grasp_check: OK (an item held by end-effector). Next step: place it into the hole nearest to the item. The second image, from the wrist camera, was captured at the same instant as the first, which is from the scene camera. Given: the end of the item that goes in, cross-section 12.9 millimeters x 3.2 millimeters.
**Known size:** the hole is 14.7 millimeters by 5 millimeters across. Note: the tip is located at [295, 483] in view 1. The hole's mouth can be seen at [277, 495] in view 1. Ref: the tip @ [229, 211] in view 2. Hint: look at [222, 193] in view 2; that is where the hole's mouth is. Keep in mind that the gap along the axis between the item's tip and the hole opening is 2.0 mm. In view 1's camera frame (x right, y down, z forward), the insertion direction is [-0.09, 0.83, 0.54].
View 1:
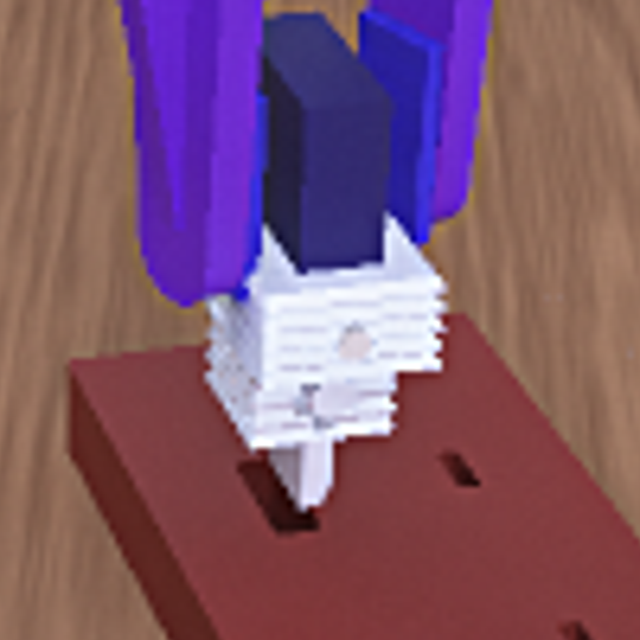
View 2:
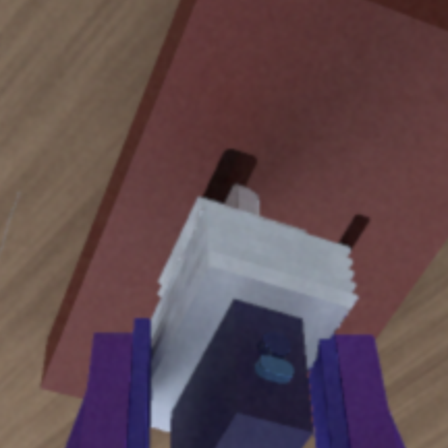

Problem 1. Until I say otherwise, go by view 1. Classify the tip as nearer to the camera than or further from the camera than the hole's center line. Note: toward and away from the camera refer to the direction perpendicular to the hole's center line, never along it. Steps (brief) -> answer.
View 1: tip at [295, 483], hole at [277, 495]
View 2: tip at [229, 211], hole at [222, 193]
Let g be the gap along the axis, d the offset away from view 1's camera, and s the offset to the right in view 1
s ≈ 1.8 mm
In view 1 it looks 1.3 mm out along the axis: 0.85 g + 0.53 d = 1.3
In view 2 it looks 2.6 mm out along the axis: 0.6 g - 0.59 d + 0.55 s = 2.6
Solving: g = 2.0 mm, d = -0.7 mm
=> Nearer

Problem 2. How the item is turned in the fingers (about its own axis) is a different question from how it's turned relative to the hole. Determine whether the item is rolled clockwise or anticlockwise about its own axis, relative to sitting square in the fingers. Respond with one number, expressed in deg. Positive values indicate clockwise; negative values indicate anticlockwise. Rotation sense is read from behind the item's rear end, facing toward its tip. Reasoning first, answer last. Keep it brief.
Across its tip, its midline runs from [284, 485] to [306, 482]
Square in the fingers, that would run from [286, 487] to [304, 480]
So it's rolled about 20° clockwise
=> 20

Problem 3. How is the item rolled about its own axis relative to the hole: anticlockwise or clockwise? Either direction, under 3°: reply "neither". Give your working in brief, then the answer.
Across its tip, its midline runs from [284, 485] to [306, 482]
Matched to the hole, that would run from [284, 485] to [306, 482]
So it's rolled about 0°
=> neither

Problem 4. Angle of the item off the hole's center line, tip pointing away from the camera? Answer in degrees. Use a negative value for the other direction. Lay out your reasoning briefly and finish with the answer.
If it were straight, the item would be seen about 58° from end-on
It's seen about 58° from end-on
Its rear end leans 58 - 58 = 0°
=> 0

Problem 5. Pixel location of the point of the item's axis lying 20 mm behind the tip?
[302, 314]

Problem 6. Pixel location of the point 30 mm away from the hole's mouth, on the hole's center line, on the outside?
[287, 239]

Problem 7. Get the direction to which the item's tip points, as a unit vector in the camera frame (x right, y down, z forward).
[-0.09, 0.83, 0.54]

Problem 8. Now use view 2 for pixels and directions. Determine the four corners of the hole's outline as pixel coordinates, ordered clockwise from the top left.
[225, 146], [260, 157], [219, 236], [187, 226]

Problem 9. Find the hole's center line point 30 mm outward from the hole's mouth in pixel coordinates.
[226, 342]

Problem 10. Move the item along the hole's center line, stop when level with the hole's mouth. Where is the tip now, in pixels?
[229, 203]

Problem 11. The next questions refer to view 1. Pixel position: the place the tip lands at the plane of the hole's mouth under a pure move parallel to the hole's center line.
[294, 499]
